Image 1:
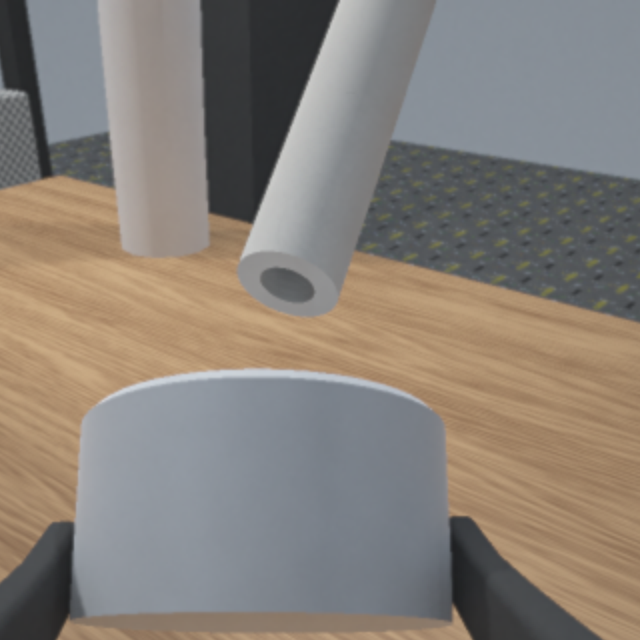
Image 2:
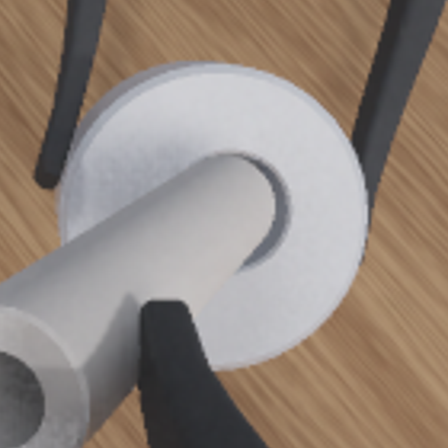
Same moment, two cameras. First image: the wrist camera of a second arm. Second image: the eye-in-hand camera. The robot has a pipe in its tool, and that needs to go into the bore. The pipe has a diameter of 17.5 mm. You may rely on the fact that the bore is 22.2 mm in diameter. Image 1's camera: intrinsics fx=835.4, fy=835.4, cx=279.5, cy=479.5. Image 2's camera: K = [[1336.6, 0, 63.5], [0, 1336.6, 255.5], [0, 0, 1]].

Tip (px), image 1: (287, 285)
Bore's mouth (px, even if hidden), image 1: (251, 423)
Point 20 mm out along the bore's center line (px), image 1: (253, 309)
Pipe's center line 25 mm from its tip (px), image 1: (328, 169)
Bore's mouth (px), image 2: (229, 211)
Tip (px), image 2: (223, 206)
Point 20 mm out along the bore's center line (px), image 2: (246, 227)
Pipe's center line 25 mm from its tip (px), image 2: (194, 230)
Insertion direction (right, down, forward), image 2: [-0.02, -0.17, 0.99]
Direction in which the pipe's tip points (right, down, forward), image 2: [0.29, -0.19, 0.94]
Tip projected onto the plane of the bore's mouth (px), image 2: (206, 189)
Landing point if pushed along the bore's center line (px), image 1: (286, 419)

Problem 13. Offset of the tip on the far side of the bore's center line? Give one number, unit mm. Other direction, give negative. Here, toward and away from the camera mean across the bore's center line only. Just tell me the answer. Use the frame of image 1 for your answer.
-3

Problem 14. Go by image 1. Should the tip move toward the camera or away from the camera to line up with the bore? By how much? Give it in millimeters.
3 mm away

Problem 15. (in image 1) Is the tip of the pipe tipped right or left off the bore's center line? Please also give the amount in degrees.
17° left

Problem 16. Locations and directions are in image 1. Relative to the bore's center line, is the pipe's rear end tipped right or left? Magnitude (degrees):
17° right

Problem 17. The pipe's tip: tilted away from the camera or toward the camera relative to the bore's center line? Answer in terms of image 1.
Toward

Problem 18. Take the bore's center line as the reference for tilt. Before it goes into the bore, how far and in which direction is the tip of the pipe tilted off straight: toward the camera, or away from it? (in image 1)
7° toward the camera

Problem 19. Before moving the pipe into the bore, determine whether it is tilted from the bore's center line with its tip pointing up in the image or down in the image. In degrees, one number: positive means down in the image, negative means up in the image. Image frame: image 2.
-1

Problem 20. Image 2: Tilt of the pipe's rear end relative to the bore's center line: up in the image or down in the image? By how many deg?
1° down
